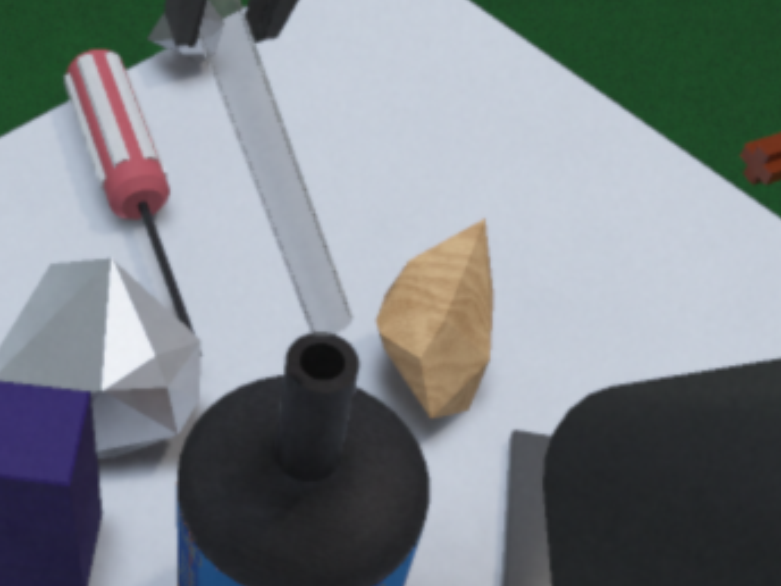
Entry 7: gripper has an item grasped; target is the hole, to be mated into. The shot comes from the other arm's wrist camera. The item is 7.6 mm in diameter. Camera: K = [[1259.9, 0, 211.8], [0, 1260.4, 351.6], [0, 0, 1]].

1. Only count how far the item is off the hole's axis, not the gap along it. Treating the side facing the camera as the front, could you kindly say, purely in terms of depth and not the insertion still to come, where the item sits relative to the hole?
In front of it
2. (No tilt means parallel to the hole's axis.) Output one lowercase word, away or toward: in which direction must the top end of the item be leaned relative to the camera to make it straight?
toward
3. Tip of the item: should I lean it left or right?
Left.
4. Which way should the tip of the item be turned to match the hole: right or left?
Left
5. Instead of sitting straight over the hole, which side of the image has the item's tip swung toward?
Right
